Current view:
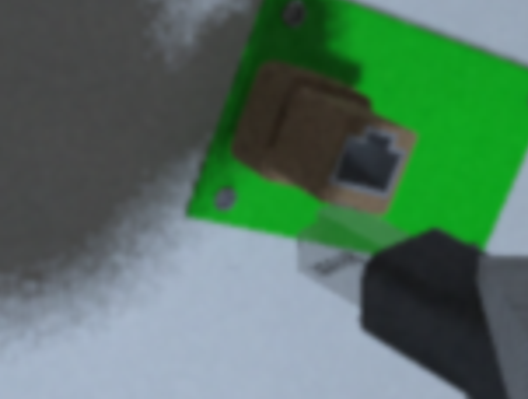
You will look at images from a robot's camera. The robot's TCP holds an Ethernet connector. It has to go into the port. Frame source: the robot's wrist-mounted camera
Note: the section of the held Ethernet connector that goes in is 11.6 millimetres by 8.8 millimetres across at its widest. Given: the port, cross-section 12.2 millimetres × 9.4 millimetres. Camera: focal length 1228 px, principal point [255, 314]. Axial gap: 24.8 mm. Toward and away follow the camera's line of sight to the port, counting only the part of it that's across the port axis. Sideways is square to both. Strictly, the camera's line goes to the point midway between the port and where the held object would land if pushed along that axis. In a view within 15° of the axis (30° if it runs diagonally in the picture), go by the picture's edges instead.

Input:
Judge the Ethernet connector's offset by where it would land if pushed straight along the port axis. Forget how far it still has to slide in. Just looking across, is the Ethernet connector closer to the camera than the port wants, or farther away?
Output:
closer

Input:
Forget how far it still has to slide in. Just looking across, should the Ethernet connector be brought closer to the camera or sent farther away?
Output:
farther away

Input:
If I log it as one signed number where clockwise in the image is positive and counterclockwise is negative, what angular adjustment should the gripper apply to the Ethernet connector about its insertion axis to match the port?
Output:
25.7°

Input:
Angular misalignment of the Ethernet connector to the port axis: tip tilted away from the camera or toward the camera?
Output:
Toward

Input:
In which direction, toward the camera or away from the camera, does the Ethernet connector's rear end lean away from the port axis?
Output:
Away

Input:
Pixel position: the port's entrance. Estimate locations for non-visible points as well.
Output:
[368, 166]

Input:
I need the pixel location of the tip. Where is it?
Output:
[327, 238]

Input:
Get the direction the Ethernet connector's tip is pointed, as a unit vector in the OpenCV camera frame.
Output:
[-0.63, -0.41, 0.66]

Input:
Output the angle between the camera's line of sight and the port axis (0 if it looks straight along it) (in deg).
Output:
42.5

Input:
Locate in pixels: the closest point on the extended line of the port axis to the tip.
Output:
[460, 220]

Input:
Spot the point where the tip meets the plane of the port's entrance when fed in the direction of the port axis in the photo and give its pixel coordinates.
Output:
[240, 179]

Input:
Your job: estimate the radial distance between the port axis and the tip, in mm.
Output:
25.6
